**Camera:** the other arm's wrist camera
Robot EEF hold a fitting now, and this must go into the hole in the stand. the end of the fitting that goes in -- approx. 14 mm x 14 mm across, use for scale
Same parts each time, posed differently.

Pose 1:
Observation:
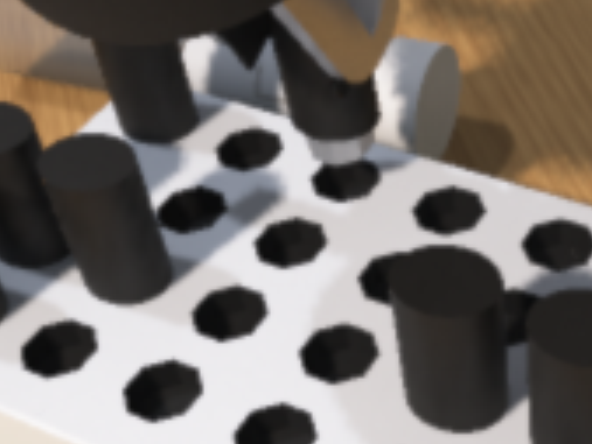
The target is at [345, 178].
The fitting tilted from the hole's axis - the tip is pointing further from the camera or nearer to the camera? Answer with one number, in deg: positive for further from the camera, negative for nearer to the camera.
1

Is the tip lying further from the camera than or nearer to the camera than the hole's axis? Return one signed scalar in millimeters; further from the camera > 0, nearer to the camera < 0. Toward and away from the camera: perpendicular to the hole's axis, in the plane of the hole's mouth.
-0.2

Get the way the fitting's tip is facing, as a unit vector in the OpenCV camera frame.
[0.11, 0.64, 0.76]

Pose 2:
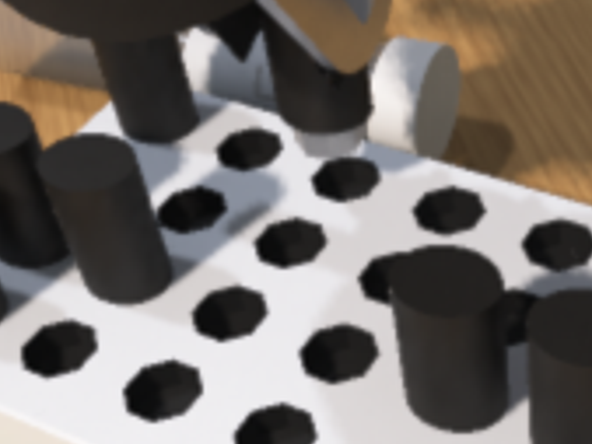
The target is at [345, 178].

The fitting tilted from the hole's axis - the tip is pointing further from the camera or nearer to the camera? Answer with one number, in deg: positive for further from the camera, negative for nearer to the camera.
-1

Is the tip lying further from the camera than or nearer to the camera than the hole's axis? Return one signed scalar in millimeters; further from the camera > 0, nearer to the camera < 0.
-4.2

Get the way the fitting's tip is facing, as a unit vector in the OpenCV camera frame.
[0.08, 0.66, 0.74]

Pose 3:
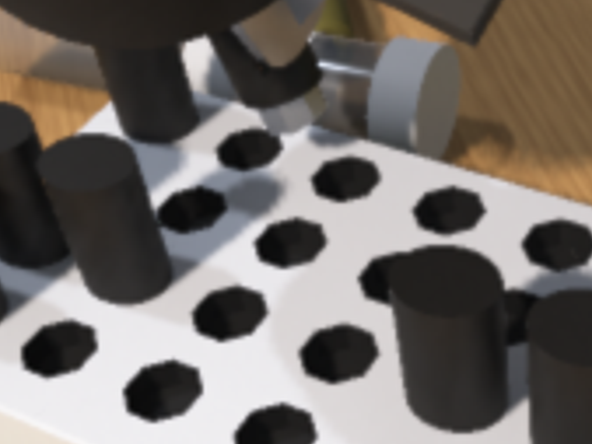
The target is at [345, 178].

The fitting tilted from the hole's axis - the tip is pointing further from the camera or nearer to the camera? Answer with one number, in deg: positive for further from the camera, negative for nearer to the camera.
-13

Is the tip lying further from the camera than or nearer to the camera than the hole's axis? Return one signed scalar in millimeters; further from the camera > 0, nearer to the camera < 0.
9.3

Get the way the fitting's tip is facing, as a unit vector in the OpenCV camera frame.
[0.35, 0.73, 0.59]

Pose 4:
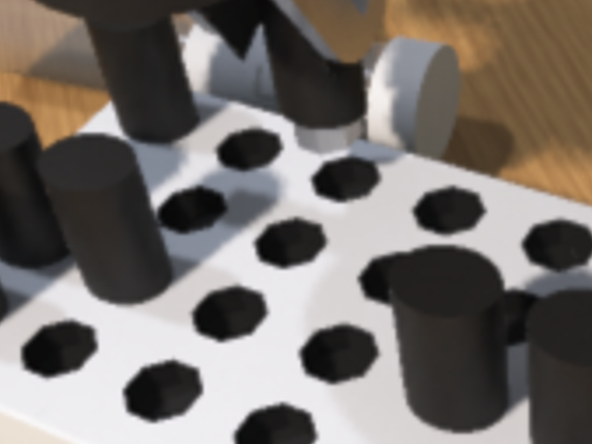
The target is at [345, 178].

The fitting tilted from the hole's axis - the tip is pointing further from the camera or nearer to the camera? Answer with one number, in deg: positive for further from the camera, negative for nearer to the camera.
-2

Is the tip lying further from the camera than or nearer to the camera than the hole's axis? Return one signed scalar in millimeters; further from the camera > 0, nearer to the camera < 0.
1.0

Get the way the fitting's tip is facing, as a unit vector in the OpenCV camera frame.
[0.08, 0.68, 0.73]

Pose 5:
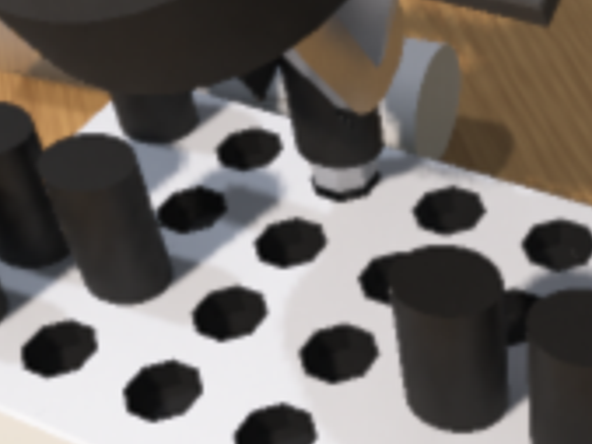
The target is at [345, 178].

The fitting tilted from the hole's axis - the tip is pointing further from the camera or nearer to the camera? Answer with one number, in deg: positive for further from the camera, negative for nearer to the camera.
0

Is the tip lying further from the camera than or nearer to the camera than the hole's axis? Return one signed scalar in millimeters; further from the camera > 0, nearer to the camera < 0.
0.0

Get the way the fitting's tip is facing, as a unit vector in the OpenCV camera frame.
[0.08, 0.65, 0.75]

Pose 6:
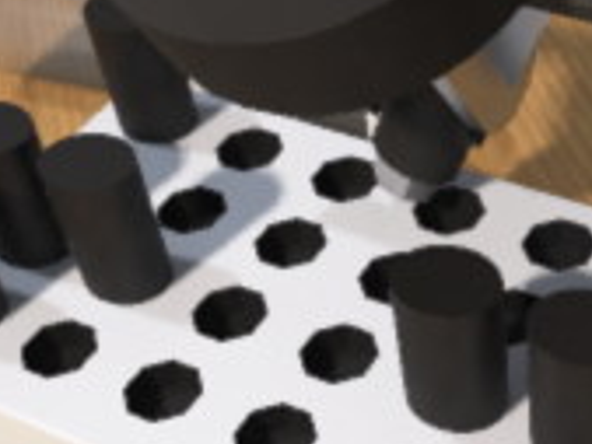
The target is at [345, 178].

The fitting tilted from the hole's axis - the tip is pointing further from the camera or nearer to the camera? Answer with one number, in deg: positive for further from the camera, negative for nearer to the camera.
5

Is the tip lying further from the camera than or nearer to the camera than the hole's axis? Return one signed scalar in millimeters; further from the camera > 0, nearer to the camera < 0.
-6.7

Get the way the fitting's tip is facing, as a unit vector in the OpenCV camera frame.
[-0.29, 0.60, 0.75]

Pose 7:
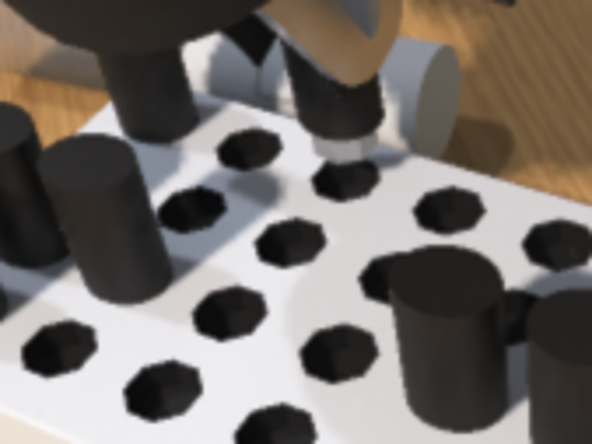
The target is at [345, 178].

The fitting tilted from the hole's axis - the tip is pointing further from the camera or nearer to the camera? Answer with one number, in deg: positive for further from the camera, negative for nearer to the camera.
0

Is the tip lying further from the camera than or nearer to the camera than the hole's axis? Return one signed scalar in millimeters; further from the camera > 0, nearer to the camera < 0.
1.8

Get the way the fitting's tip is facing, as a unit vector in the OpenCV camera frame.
[0.10, 0.64, 0.76]

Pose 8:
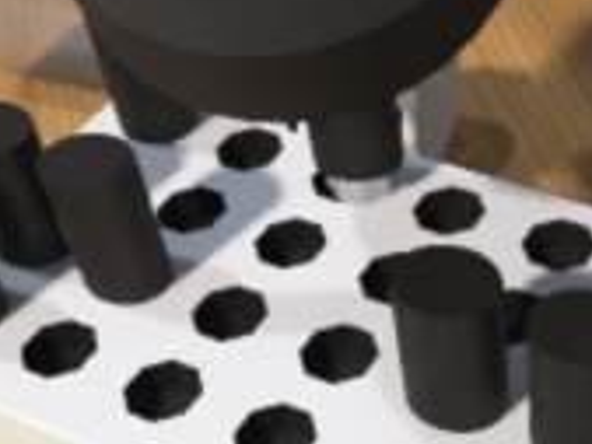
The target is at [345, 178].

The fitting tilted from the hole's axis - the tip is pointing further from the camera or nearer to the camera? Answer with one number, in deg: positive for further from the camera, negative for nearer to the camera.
0

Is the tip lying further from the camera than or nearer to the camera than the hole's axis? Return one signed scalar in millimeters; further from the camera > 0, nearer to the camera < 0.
-2.7

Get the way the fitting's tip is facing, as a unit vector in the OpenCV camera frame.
[0.09, 0.65, 0.76]
